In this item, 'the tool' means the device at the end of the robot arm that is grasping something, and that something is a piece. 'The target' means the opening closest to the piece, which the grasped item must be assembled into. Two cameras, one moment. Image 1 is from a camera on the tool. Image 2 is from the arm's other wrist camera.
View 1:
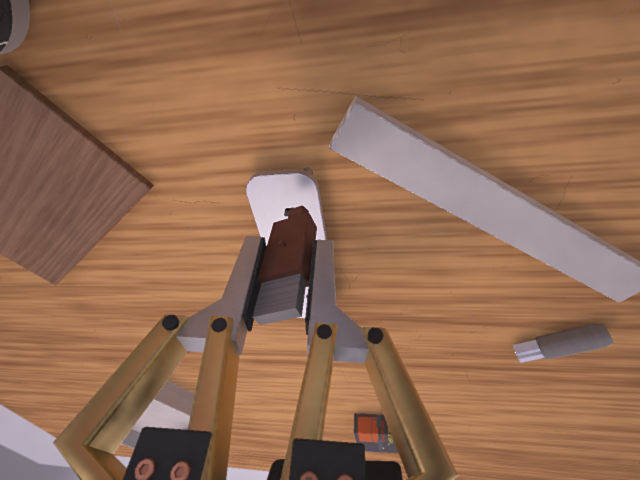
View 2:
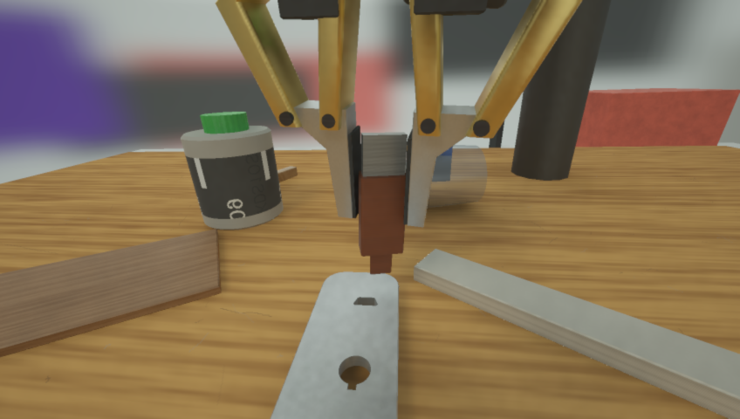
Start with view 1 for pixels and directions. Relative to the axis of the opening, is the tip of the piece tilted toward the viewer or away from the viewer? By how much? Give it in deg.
0°

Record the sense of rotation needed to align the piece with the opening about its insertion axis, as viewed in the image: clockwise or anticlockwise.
clockwise

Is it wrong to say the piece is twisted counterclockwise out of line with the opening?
No

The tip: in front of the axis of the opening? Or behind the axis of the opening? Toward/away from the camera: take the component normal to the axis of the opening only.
In front

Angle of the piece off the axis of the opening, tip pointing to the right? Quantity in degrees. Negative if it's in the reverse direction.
-3

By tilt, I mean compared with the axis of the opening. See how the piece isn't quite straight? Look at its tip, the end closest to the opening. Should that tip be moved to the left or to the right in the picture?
Right
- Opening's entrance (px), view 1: [293, 211]
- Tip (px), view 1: [298, 210]
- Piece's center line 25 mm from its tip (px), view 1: [290, 246]
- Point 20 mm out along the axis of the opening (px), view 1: [285, 237]
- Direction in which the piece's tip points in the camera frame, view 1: [0.07, -0.65, 0.75]
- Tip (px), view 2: [379, 271]
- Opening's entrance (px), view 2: [365, 301]
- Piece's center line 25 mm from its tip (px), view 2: [381, 219]
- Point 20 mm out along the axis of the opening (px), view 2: [363, 261]
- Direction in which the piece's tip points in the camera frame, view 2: [-0.01, 0.91, 0.42]
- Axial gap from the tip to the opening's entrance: 10 mm
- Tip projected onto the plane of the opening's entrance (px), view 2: [380, 290]
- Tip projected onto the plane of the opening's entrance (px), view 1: [301, 198]
